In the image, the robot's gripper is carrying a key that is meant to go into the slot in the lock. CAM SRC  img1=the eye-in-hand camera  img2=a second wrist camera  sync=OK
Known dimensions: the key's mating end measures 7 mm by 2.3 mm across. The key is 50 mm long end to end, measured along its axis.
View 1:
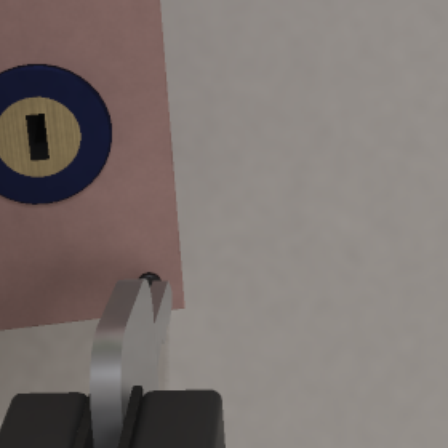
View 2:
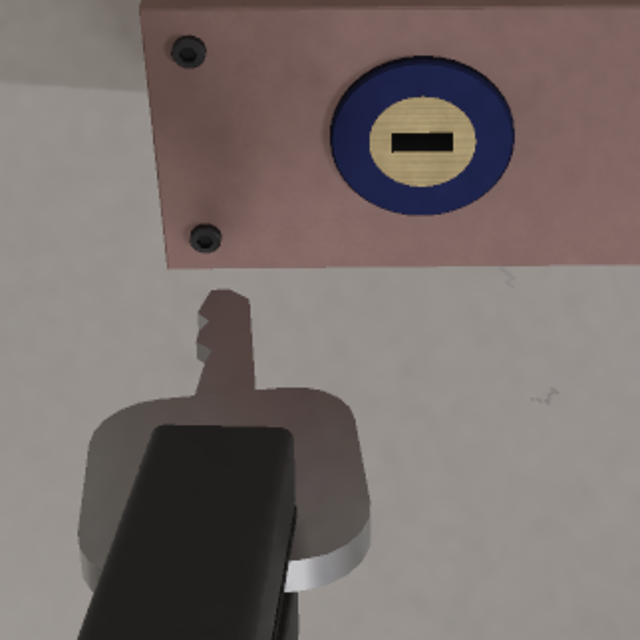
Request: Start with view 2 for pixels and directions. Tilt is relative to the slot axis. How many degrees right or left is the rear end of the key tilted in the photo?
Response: 7° right.
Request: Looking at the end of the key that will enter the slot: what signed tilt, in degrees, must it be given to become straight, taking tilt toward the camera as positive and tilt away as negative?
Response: 10°
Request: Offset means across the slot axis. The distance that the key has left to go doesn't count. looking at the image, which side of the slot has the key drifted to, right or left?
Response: left
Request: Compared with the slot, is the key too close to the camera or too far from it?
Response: Too far
